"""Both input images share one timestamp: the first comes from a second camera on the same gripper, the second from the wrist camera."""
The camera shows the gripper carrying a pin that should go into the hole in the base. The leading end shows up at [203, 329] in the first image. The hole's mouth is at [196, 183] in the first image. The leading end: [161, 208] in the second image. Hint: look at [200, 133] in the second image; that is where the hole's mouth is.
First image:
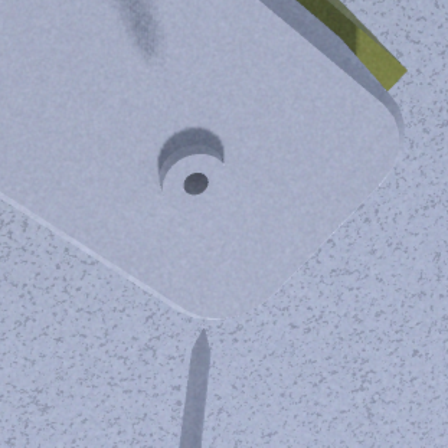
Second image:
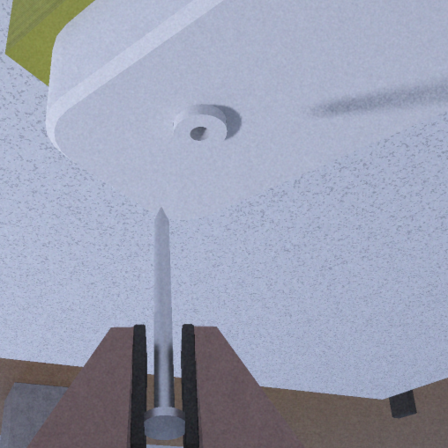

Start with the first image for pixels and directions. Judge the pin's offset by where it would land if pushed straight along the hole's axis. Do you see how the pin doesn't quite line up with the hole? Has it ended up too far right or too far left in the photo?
It's ended up too far left.
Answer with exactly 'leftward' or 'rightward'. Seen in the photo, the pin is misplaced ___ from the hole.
leftward
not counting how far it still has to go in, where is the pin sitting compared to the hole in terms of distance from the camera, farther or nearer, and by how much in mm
farther, 6 mm
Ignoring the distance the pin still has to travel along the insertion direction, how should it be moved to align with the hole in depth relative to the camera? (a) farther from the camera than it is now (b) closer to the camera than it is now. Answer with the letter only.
b
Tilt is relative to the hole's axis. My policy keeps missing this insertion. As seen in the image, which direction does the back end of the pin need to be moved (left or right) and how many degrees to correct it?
Right, 19 degrees
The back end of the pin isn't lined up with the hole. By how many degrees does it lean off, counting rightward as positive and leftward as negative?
-19°
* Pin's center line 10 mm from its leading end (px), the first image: [195, 402]
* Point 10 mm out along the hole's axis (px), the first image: [215, 231]
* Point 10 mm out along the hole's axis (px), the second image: [202, 182]
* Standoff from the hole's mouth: 18 mm
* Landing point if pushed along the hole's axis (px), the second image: [160, 116]
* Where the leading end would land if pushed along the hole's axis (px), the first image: [171, 232]
